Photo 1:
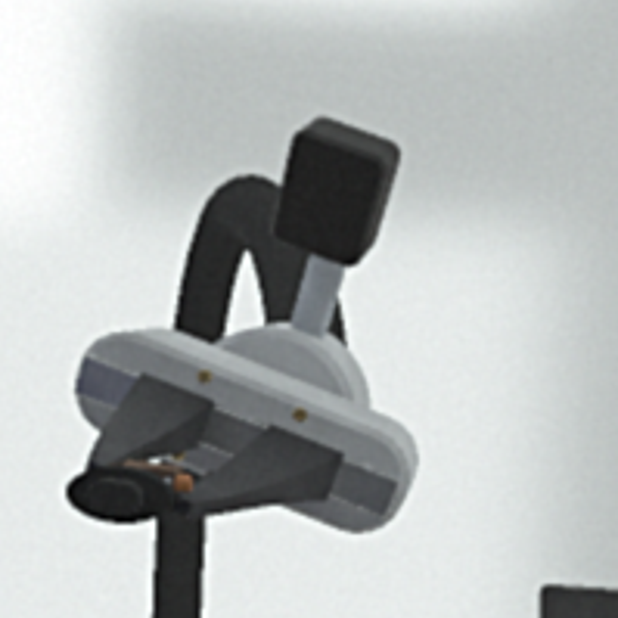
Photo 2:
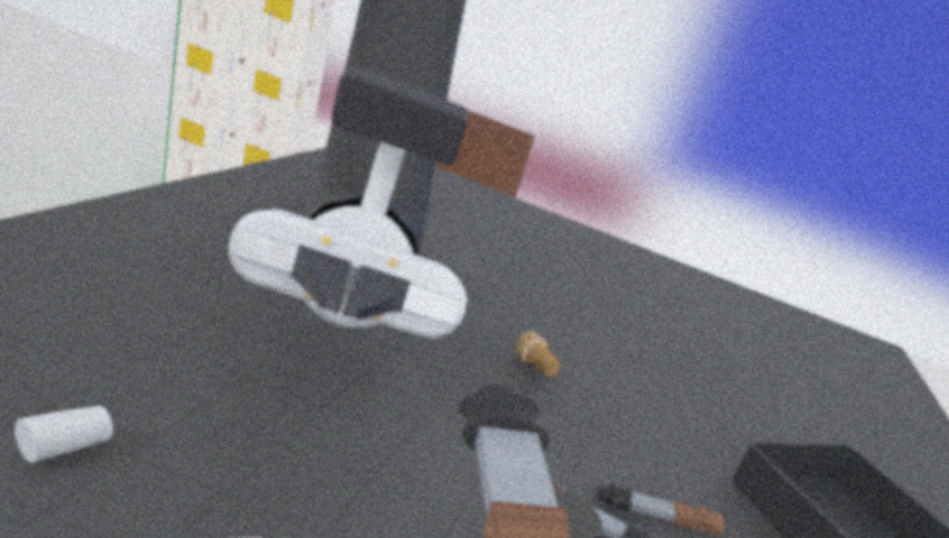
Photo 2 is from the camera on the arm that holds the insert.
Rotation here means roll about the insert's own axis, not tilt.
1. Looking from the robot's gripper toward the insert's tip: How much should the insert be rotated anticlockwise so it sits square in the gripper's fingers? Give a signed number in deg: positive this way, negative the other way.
16
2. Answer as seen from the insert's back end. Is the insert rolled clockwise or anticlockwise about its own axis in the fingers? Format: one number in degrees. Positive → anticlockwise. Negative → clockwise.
-16
